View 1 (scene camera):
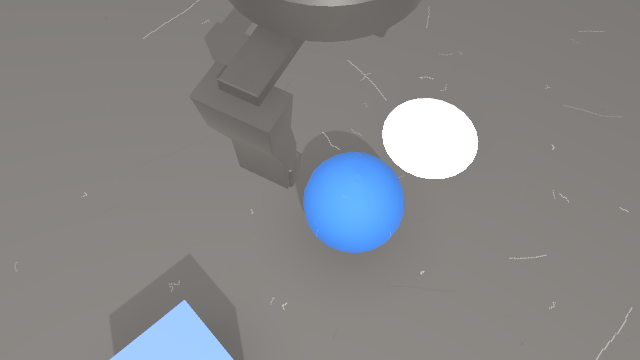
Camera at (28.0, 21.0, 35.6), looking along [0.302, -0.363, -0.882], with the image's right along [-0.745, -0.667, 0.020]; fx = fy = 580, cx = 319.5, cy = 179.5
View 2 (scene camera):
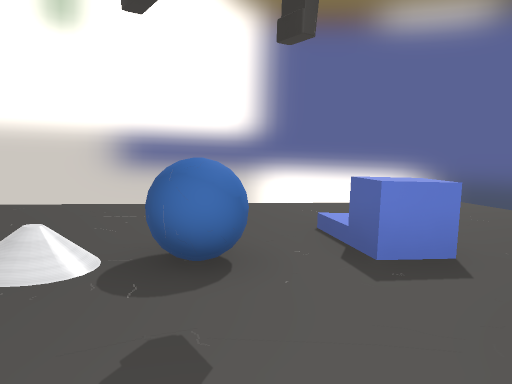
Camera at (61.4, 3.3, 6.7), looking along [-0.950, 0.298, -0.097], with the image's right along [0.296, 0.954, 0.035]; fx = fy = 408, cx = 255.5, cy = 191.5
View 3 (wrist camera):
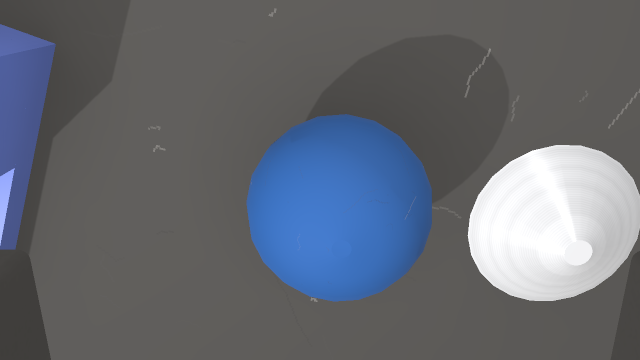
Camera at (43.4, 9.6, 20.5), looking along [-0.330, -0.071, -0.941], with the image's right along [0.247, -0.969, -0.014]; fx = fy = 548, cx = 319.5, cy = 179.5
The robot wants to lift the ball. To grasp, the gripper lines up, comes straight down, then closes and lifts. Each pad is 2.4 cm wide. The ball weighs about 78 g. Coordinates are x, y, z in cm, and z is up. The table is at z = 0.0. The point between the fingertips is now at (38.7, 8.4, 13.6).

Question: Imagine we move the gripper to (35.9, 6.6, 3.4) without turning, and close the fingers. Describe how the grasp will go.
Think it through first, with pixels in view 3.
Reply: Open fingertips: (236, 231) and (481, 231)
Their height above the table: 3.4 cm
Way in: clear.
The fingers overlap it by 2.9 cm from their tips.
Width at the pads: 6.2 cm
Once gripped, the pads press on it about 10° from head-on.
Weight: about 78 g
Center of mass: (339, 207), 0.8 cm horizontally from the middle of where it's gripped
The pads can hold that.
Answer: It's held firmly, and lifts cleanly.

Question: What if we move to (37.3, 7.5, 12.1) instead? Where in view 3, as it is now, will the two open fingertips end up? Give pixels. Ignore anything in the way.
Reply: (127, 352) and (582, 354)

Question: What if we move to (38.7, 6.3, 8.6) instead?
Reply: (236, 222) and (591, 222)
